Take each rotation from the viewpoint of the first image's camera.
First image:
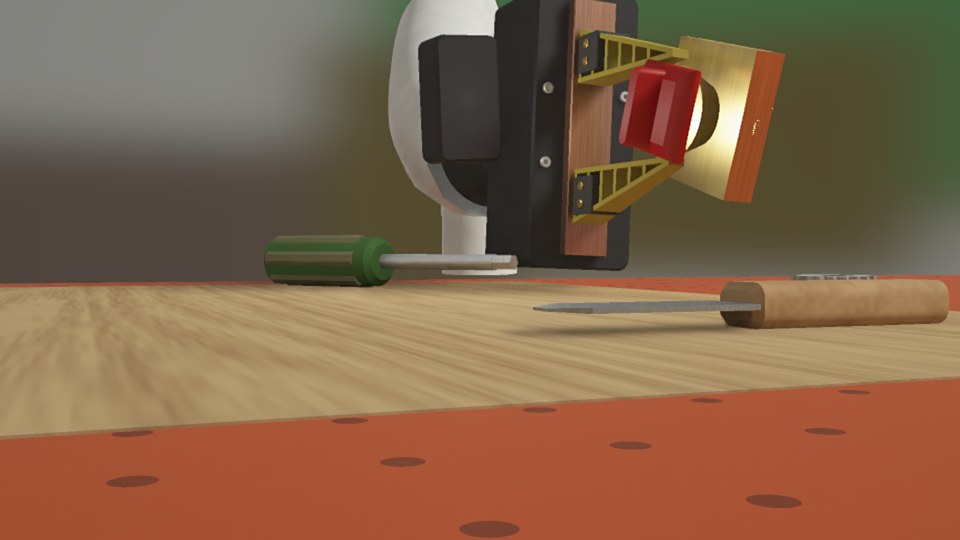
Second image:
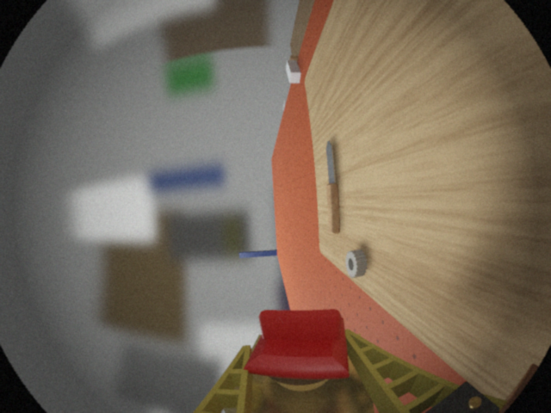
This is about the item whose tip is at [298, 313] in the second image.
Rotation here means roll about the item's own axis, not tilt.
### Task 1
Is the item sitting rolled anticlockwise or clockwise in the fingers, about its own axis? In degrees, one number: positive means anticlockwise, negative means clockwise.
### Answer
-17.1

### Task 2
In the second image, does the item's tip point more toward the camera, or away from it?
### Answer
toward
